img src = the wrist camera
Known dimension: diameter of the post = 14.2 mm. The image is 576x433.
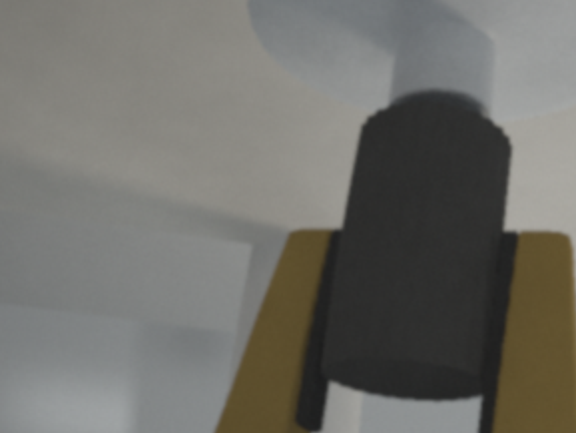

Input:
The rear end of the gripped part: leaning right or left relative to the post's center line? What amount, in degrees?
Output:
4° left
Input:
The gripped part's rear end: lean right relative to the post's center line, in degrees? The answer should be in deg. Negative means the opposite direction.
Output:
-4
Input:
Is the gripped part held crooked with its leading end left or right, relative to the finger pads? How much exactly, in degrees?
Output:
2° left
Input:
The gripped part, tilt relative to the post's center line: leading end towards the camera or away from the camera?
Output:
away
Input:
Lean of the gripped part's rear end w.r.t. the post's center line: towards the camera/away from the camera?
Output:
towards
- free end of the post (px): (439, 116)
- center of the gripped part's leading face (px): (435, 143)
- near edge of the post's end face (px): (442, 90)
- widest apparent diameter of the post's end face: 106 px
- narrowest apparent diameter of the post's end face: 50 px
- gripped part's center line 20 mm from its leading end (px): (415, 288)
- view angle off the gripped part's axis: 60°
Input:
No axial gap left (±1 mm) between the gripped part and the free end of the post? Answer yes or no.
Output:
no
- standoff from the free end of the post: 4.3 mm
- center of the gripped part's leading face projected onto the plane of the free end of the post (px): (438, 114)
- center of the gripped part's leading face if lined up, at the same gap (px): (437, 146)
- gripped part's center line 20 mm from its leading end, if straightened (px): (425, 292)
